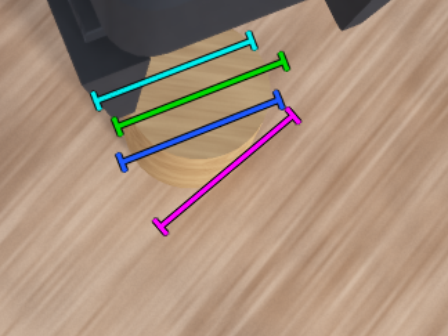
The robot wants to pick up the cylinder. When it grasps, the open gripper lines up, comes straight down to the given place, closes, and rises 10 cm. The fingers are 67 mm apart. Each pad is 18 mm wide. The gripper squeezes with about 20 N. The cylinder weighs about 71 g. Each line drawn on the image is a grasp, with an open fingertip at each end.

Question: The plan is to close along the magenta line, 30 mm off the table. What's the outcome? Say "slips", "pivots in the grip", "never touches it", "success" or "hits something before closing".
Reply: slips
